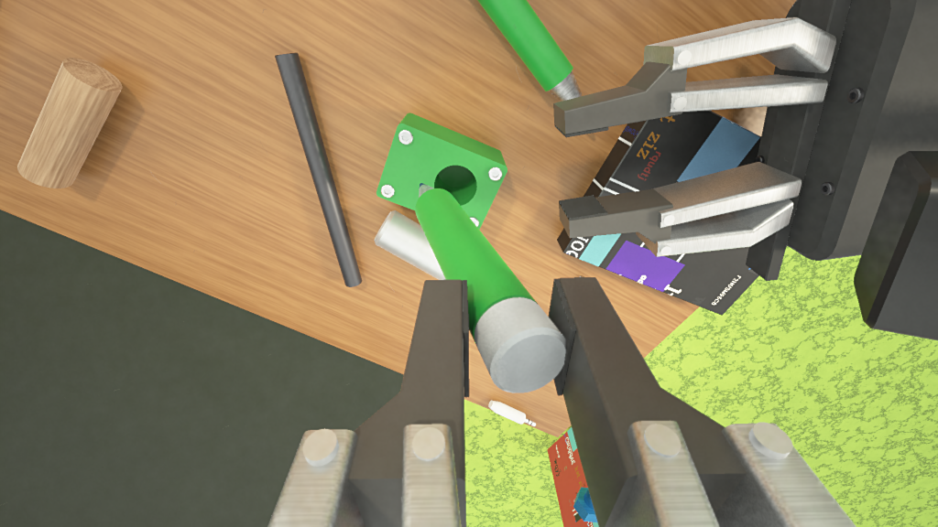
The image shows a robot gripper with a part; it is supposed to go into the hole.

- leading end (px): [421, 184]
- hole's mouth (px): [455, 186]
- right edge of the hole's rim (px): [476, 189]
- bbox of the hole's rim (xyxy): [434, 165, 477, 206]
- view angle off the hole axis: 19 degrees
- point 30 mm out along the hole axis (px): [454, 207]
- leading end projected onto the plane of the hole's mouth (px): [423, 177]
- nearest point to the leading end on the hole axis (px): [455, 193]

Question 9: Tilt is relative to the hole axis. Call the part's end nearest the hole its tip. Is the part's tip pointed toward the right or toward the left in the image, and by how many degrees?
Toward the left, 15°

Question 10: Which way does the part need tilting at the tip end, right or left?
Right

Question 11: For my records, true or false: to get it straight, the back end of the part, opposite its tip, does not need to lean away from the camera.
False

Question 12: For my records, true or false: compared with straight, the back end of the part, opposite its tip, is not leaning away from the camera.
True

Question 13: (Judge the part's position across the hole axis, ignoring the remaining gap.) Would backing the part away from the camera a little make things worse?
No

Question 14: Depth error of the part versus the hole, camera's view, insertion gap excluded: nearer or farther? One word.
nearer
